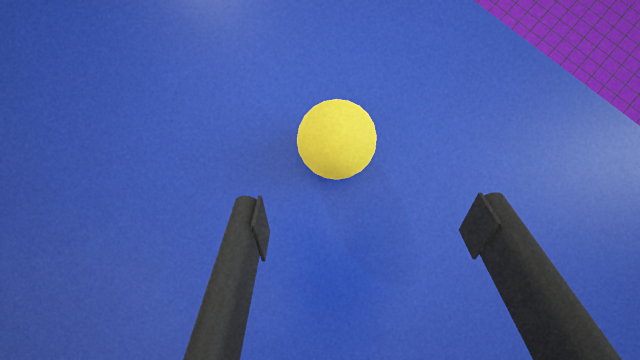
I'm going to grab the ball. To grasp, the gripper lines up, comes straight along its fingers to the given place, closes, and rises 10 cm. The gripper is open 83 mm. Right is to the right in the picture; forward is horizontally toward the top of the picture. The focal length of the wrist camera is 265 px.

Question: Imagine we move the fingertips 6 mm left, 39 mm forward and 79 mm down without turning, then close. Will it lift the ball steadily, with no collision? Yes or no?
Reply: Yes

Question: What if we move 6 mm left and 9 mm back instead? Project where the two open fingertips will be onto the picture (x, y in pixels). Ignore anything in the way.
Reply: [251, 235] and [454, 233]

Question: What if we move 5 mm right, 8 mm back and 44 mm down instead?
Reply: [291, 229] and [436, 228]

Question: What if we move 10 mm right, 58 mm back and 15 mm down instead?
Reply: [292, 346] and [481, 345]
